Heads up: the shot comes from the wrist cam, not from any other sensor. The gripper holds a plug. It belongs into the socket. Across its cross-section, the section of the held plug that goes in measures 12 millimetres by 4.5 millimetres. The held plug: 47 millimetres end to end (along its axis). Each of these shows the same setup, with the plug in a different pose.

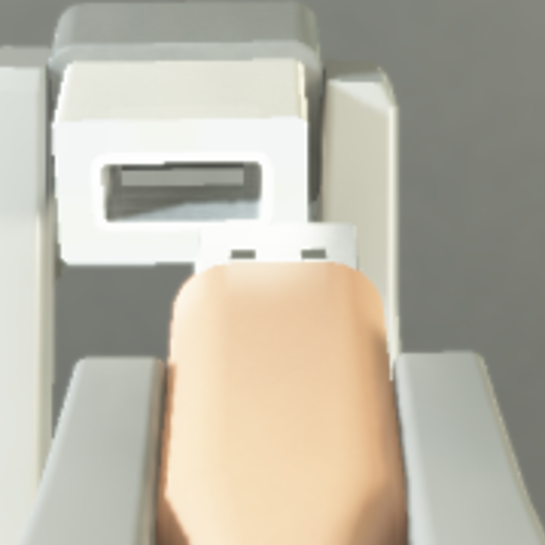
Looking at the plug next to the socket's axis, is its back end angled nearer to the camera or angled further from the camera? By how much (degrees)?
0 deg

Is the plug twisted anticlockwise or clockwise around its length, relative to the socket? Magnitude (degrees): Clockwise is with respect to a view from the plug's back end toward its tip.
0 deg

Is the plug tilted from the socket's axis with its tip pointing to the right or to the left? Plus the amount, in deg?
0 deg
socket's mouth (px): (182, 192)
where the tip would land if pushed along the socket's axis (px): (276, 218)
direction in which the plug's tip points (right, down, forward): [-0.02, -0.45, 0.89]

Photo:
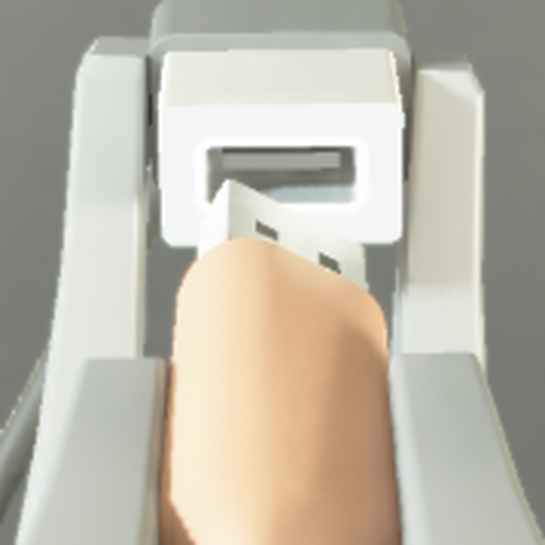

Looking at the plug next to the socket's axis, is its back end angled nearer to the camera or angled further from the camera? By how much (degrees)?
further, 3 deg

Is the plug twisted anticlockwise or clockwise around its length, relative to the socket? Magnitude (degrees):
clockwise, 30 deg

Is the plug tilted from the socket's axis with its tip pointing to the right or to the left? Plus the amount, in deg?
right, 1 deg
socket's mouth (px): (281, 175)
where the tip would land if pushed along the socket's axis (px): (281, 174)
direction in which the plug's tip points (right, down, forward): [-0.01, -0.51, 0.86]

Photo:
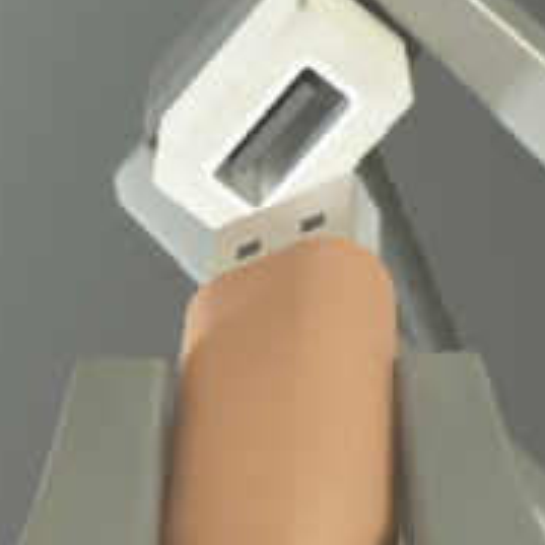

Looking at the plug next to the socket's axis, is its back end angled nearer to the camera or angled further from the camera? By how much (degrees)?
further, 7 deg

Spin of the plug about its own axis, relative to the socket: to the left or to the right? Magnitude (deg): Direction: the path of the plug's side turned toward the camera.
right, 24 deg

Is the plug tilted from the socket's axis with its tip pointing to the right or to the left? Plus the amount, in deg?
right, 2 deg
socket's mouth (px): (281, 138)
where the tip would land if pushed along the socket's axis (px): (295, 151)
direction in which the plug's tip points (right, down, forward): [0.02, -0.55, 0.83]

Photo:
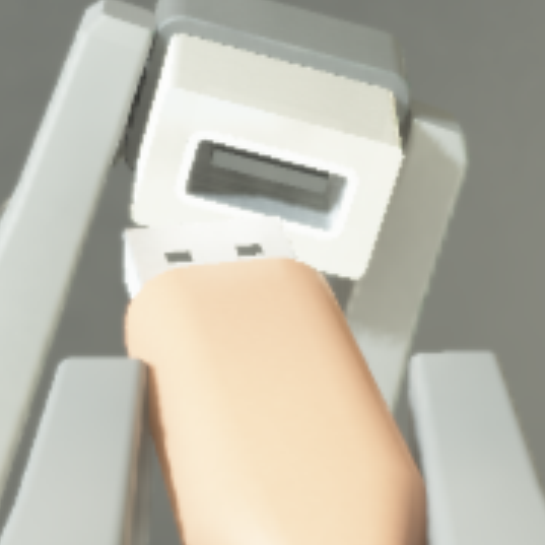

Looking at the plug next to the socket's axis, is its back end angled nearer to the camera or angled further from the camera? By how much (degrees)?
further, 1 deg

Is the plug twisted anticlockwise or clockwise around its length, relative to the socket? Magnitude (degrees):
anticlockwise, 17 deg

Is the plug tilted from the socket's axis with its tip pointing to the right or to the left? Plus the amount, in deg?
left, 11 deg
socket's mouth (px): (266, 185)
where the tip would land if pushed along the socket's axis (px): (205, 194)
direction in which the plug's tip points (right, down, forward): [-0.21, -0.46, 0.86]

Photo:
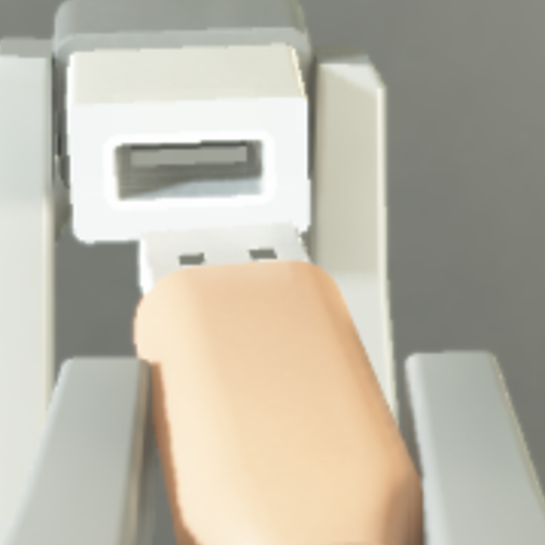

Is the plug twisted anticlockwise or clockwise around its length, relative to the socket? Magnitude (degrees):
0 deg

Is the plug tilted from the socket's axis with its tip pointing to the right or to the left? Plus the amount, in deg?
left, 5 deg
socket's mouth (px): (189, 170)
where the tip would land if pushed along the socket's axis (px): (209, 175)
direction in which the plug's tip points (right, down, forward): [-0.17, -0.44, 0.88]

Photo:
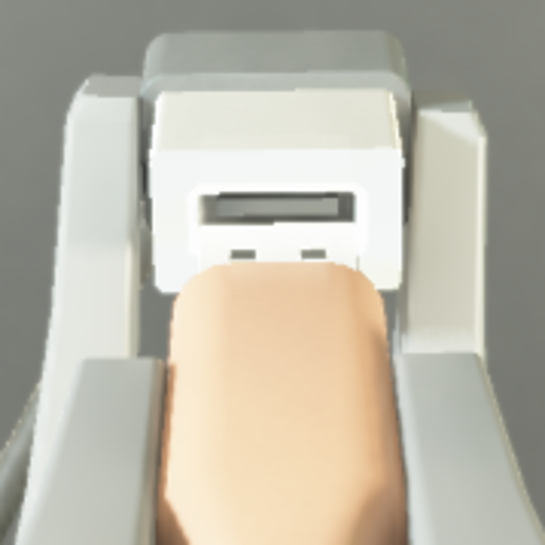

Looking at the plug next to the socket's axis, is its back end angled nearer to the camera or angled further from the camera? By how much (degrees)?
0 deg

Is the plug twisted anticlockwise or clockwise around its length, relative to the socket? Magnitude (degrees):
0 deg

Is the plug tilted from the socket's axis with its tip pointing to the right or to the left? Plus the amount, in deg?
0 deg
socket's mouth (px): (277, 221)
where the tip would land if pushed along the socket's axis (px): (277, 221)
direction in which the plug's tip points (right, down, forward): [-0.02, -0.45, 0.89]

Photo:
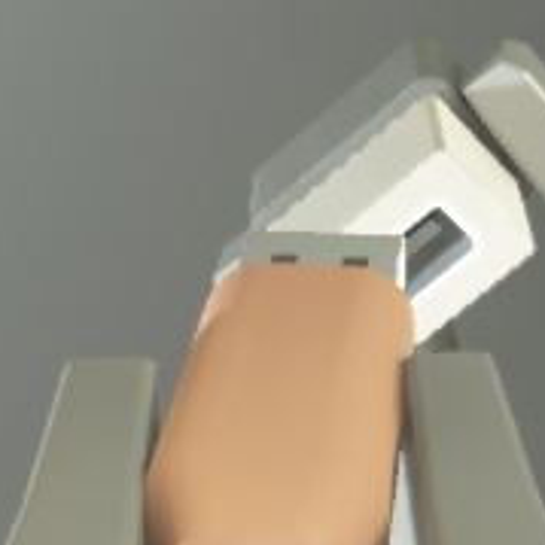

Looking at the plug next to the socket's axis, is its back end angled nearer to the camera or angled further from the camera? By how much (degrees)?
nearer, 3 deg

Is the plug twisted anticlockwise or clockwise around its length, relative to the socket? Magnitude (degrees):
clockwise, 42 deg

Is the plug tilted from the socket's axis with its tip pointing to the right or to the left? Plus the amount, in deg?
right, 7 deg
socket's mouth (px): (400, 271)
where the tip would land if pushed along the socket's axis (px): (323, 199)
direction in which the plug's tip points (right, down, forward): [0.10, -0.42, 0.90]
